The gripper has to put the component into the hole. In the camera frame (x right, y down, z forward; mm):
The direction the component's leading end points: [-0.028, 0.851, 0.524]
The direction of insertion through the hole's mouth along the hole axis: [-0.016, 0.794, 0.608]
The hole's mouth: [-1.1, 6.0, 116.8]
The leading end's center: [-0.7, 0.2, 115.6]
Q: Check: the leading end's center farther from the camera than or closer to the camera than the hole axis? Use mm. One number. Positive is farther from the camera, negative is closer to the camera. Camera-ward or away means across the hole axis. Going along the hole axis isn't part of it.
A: 2.6
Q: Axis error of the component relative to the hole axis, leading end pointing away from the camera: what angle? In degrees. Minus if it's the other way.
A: -5.8
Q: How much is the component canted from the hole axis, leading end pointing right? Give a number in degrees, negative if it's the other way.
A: -0.7
